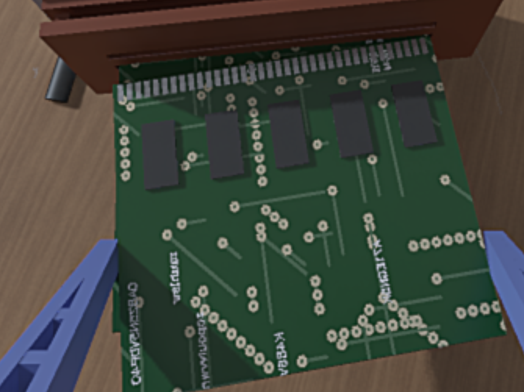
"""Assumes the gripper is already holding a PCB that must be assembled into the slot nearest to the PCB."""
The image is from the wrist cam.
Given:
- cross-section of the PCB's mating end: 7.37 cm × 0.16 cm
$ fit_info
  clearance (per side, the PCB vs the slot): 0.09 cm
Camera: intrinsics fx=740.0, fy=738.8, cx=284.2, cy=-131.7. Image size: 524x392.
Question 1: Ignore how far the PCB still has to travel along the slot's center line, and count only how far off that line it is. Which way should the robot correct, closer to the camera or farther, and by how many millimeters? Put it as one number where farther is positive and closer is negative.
-3.6 mm
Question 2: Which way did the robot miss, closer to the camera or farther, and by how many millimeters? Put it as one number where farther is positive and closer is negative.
+3.6 mm
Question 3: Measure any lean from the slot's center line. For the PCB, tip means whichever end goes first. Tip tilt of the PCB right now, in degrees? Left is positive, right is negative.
+3.5°
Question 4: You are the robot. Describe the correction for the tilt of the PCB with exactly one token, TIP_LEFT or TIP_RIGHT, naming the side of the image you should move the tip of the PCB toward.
TIP_RIGHT
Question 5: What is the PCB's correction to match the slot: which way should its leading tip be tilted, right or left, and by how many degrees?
Right, 3.5 degrees
